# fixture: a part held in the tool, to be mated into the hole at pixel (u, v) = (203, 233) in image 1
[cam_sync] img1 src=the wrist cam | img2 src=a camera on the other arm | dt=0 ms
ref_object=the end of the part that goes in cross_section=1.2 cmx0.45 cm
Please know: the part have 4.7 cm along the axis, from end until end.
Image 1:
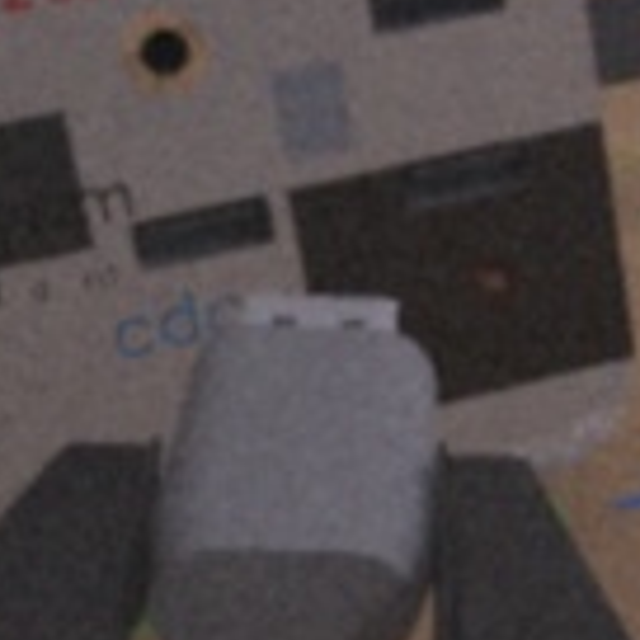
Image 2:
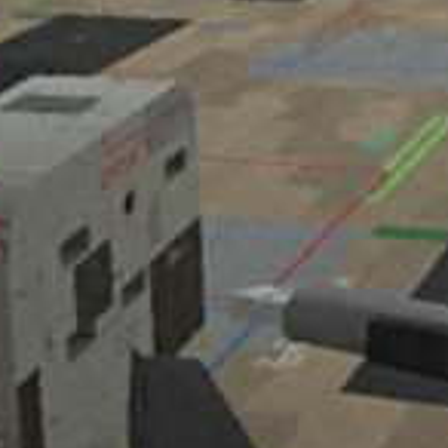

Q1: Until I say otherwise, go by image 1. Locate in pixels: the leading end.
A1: [321, 321]
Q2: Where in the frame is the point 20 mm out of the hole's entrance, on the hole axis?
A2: [231, 306]
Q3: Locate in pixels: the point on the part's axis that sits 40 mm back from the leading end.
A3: [290, 559]
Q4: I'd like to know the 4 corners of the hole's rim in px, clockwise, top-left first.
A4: [128, 223], [267, 192], [277, 242], [139, 273]
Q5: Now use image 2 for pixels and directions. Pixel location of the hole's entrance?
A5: [133, 289]
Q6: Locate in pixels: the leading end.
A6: [246, 301]
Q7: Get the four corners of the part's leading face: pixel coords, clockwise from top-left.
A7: [231, 293], [263, 285], [261, 308], [229, 317]
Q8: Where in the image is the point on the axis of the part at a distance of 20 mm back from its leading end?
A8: [344, 319]
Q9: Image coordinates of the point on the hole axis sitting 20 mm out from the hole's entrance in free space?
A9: [237, 298]
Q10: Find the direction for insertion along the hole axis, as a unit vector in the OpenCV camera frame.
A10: [-0.95, -0.06, 0.30]
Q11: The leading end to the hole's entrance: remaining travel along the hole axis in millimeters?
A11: 19.4 mm
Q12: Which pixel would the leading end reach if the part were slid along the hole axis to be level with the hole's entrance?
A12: [148, 292]
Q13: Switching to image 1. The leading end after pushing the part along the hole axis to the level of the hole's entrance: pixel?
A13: [286, 249]
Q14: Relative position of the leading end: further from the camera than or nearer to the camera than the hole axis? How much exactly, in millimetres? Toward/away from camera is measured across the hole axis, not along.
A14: Further, 4.4 mm
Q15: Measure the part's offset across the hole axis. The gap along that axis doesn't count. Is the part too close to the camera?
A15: No.
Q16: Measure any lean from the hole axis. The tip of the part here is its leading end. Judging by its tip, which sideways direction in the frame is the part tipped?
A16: Right
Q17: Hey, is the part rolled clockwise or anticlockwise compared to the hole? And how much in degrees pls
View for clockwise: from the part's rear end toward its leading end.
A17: Clockwise, 12.3 deg
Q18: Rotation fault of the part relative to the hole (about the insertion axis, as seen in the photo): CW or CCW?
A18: CW
